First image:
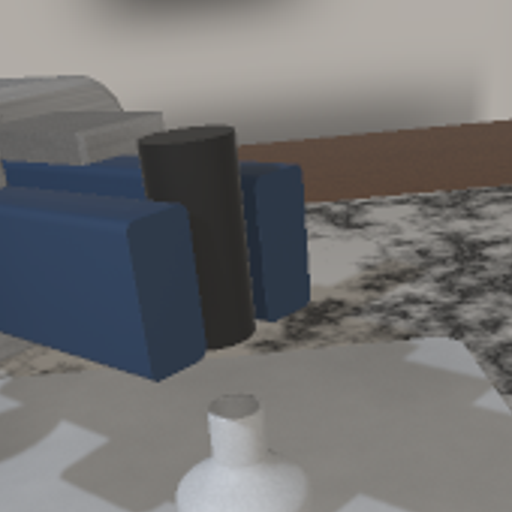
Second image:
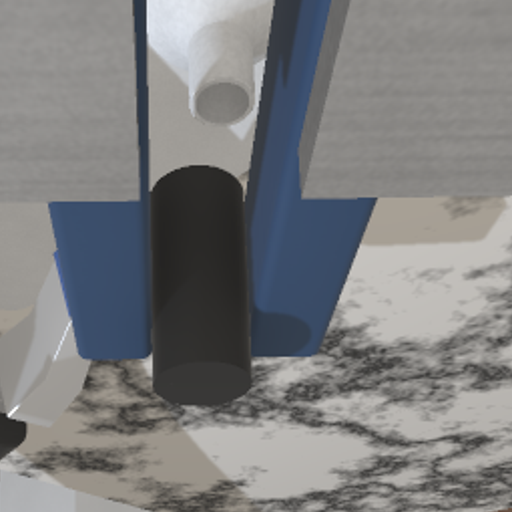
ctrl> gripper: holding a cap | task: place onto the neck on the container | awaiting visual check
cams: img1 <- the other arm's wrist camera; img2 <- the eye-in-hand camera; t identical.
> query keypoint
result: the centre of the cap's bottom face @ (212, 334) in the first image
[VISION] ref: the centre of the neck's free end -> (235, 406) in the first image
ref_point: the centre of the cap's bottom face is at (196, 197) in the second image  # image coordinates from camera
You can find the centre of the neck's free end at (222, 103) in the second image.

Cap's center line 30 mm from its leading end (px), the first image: (187, 144)
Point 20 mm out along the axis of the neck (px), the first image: (224, 300)
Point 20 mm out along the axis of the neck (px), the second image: (226, 217)
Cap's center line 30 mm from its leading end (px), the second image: (202, 376)
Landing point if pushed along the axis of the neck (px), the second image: (194, 108)
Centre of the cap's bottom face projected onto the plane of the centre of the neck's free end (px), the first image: (222, 417)
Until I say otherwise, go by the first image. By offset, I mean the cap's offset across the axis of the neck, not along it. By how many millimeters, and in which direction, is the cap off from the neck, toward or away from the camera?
3.7 mm toward the camera
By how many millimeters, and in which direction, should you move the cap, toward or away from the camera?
3.7 mm away from the camera
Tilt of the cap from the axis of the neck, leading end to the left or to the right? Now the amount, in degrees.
Right, 1°
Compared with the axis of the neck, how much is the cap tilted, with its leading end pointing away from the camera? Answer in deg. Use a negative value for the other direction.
-1
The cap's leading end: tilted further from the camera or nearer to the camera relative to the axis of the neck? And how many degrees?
Nearer, 1°
